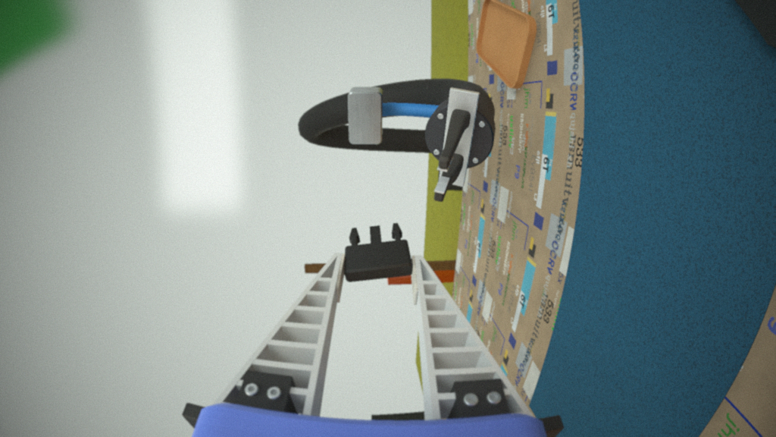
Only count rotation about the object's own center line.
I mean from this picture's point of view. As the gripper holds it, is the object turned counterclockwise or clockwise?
Counterclockwise
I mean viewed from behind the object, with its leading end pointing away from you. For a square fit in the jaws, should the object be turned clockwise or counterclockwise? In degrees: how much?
Clockwise, 7°
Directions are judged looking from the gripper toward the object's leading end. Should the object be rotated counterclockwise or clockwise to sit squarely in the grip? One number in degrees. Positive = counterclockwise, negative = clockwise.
-7
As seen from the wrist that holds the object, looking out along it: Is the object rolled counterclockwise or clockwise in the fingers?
Counterclockwise
